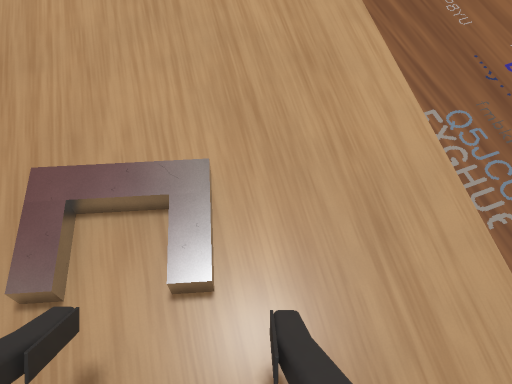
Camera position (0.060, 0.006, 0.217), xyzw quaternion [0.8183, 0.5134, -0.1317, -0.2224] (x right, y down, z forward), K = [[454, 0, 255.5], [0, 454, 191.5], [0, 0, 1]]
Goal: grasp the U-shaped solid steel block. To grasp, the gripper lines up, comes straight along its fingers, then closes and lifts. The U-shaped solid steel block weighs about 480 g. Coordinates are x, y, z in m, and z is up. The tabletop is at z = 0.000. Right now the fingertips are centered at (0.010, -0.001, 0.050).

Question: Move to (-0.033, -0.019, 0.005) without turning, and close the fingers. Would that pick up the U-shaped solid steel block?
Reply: No.
